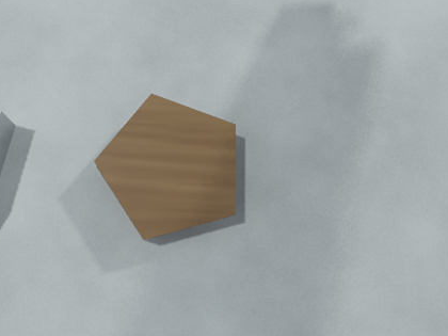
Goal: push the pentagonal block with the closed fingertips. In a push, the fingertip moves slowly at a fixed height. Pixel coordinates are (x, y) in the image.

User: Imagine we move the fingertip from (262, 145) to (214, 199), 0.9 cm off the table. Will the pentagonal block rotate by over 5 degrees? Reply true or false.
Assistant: true
